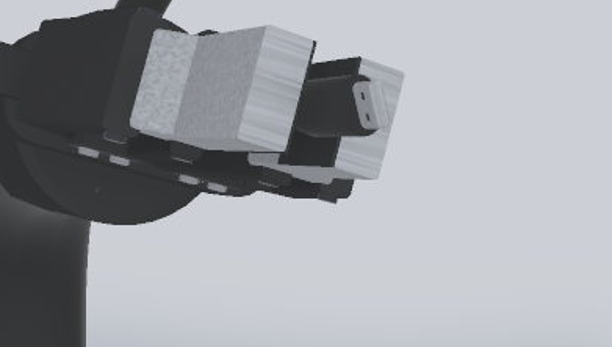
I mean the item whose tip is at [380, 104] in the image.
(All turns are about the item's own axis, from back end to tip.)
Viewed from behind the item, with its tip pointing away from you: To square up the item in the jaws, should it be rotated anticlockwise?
Yes
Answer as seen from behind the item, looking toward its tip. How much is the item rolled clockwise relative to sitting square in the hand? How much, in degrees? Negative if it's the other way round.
30
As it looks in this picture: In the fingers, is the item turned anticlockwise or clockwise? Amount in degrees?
Anticlockwise, 30°
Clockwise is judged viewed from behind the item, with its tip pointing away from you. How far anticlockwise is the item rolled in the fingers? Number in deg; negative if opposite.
-30
